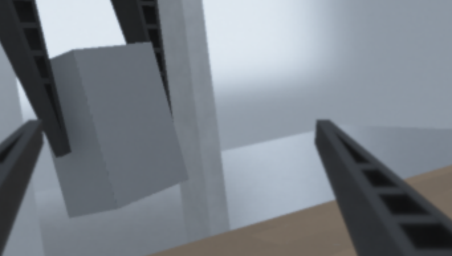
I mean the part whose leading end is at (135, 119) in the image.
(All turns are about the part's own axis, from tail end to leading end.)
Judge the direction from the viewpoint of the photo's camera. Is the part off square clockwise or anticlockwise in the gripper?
anticlockwise
